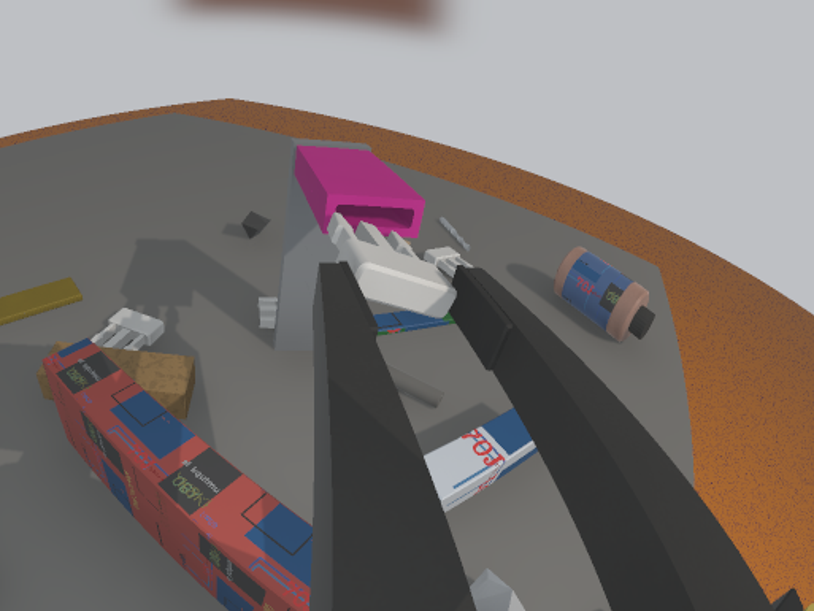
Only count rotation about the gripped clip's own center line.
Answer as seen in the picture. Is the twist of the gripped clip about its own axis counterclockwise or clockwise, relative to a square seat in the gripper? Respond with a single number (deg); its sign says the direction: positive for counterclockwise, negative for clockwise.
-15
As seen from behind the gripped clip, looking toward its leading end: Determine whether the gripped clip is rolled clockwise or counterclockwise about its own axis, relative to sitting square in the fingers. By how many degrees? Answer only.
clockwise, 15 degrees
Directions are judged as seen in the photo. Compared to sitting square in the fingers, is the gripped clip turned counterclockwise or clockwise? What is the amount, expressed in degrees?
clockwise, 15 degrees
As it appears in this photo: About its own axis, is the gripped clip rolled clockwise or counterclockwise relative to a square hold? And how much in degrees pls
clockwise, 15 degrees
